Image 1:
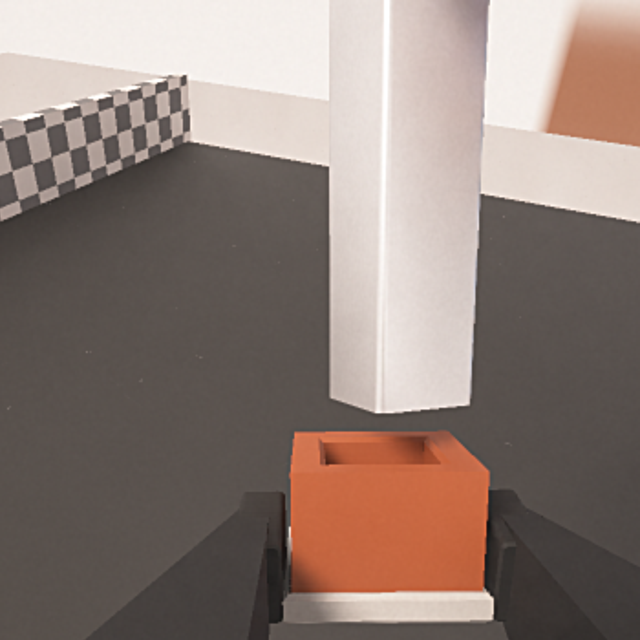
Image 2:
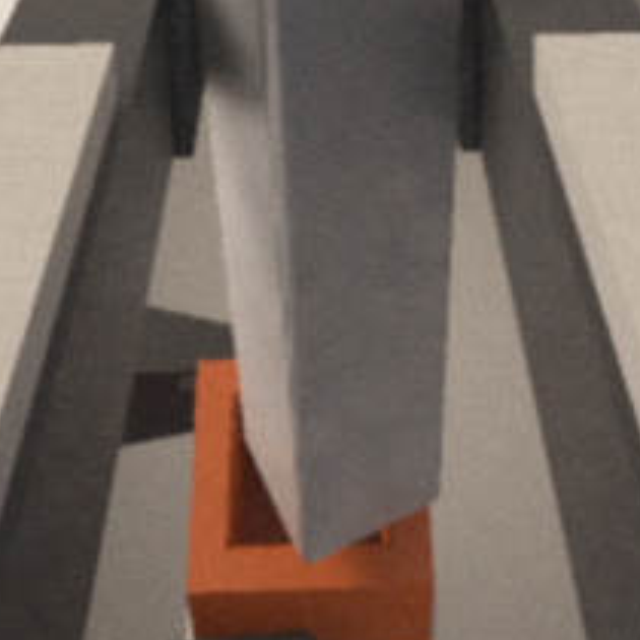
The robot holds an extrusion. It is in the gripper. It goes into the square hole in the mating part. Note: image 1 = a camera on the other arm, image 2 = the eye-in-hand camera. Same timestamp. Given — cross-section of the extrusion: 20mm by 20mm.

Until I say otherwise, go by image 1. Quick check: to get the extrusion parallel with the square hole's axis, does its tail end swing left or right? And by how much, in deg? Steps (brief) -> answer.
Tip at x=397, y=400
50 mm back along its center line: x=403, y=114
If it were straight, that would be at x=403, y=116
The difference has a component of 0.2 px right
At about 5.84 px/mm, that's 0.2 / 5.84 = 0.0 mm
Its tail end leans asin(0.0 / 50) = 0° that way
Answer: 0°

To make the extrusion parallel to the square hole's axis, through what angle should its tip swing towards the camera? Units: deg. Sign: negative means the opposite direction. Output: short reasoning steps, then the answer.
If it were straight, the extrusion would be seen about 81° from end-on
It's seen about 80° from end-on
Its tail end leans 81 - 80 = 1° closer to the camera, so its tip points farther from the camera
Answer: 1

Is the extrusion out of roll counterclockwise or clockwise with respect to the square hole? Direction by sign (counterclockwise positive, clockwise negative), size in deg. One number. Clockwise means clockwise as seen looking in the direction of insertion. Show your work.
Across its tip, its midline runs from x=351, y=405 to x=440, y=396
Matched to the square hole, that would run from x=345, y=401 to x=450, y=400
So it's rolled about 25° counterclockwise
Answer: 25

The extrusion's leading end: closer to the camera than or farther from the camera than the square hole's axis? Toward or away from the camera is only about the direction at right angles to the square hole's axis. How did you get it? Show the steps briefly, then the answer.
Image 1: tip at x=397, y=400, square hole at x=379, y=449
Image 2: tip at x=341, y=463, square hole at x=309, y=466
Let g be the gap along the axis, d the offset away from image 1's camera, and s the offset to the right in image 1
s ≈ 3.3 mm
In image 1 it looks 9.3 mm out along the axis: 0.97 g + 0.23 d = 9.3
In image 2 it looks 4.2 mm across the axis (right is positive): 0.99 d - 0.15 s = 4.2
Solving: g = 8.5 mm, d = 4.7 mm
Answer: Farther
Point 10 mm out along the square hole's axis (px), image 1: x=380, y=396
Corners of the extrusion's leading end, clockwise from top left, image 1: x=327, y=397, x=412, y=389, x=473, y=404, x=379, y=414
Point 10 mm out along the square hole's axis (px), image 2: x=308, y=430
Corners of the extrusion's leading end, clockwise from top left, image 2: x=242, y=431, x=374, y=368, x=444, y=496, x=304, y=567
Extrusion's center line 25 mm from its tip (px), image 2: x=337, y=363
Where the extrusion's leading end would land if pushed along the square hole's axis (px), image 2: x=341, y=493
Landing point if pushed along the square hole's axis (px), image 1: x=396, y=443
